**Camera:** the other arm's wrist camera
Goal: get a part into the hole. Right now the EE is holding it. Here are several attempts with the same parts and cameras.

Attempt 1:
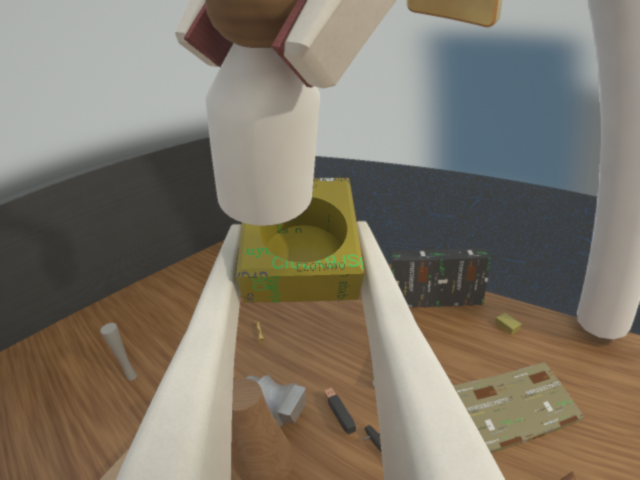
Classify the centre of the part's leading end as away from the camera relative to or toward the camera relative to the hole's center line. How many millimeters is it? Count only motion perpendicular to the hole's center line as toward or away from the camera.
Toward, 12 mm
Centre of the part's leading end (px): x=264, y=193
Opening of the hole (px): x=303, y=226
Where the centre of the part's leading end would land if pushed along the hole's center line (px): x=272, y=256

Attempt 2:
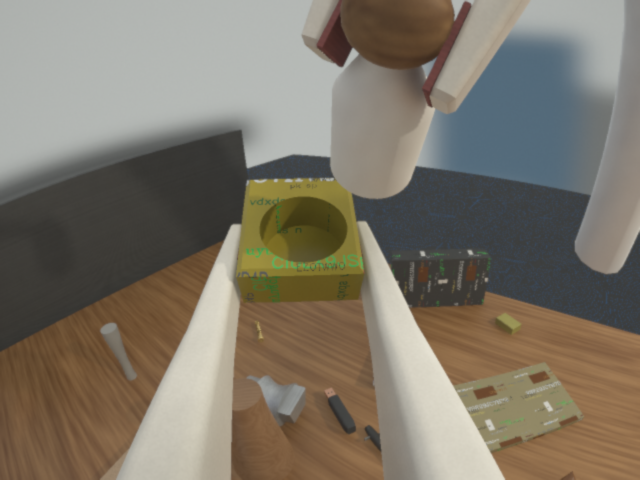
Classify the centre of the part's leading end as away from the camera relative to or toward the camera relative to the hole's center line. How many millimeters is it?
Away, 4 mm
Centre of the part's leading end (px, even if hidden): x=371, y=164
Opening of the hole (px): x=303, y=226
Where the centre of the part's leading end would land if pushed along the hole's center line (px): x=362, y=222

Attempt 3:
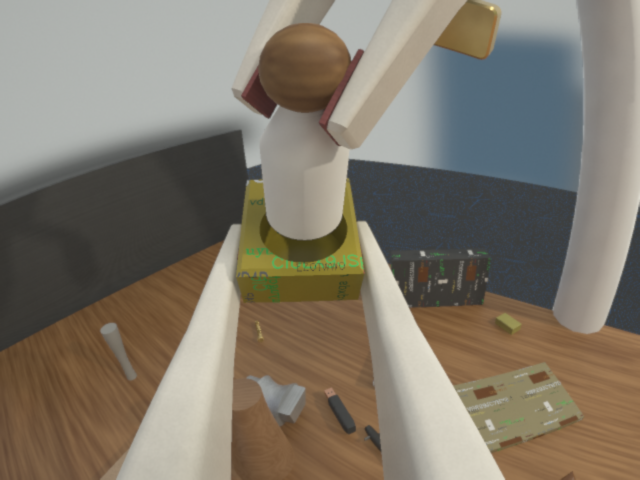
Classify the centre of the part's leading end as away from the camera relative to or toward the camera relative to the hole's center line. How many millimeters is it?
Away, 1 mm
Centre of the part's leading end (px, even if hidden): x=304, y=211
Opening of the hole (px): x=303, y=226
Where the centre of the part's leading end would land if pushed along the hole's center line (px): x=304, y=225

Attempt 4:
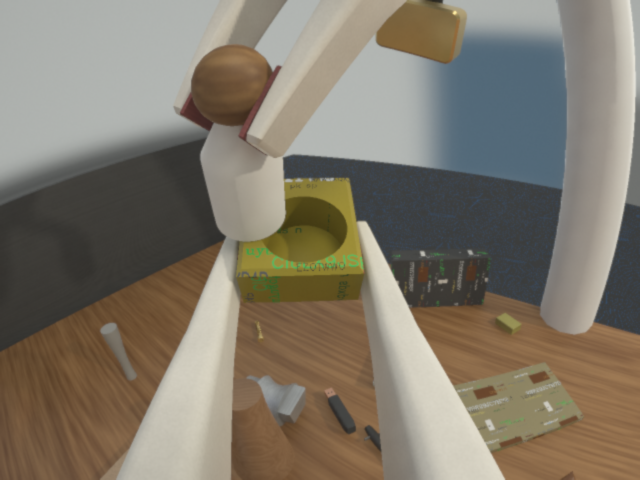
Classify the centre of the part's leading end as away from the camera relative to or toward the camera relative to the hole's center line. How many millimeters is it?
Away, 7 mm
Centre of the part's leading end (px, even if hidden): x=250, y=215
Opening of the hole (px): x=303, y=226
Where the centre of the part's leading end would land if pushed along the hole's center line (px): x=250, y=215

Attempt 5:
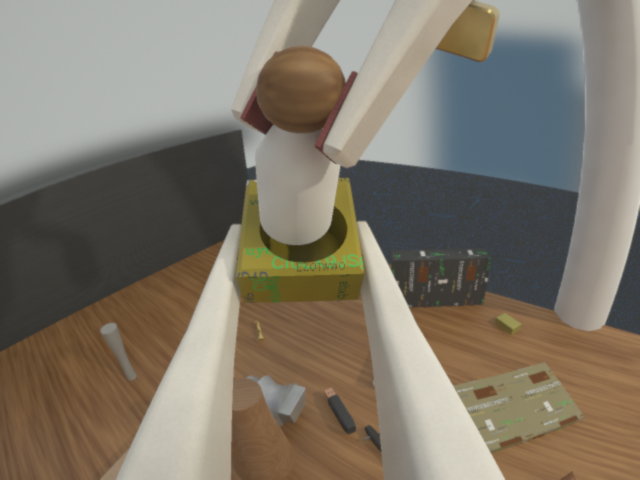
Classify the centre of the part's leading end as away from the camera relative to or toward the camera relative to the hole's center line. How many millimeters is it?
Away, 4 mm
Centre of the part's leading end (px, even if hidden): x=295, y=216
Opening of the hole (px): x=303, y=226
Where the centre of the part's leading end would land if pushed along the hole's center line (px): x=295, y=218

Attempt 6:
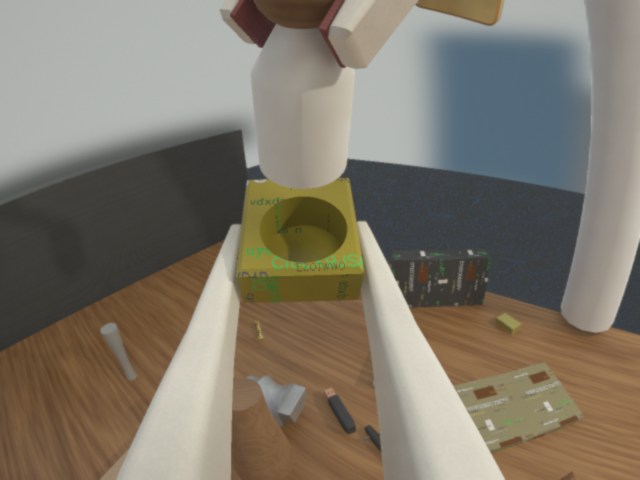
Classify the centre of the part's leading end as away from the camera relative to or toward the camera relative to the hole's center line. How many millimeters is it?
0 mm
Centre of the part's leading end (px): x=302, y=161
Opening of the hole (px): x=303, y=226
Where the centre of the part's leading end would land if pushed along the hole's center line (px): x=303, y=226
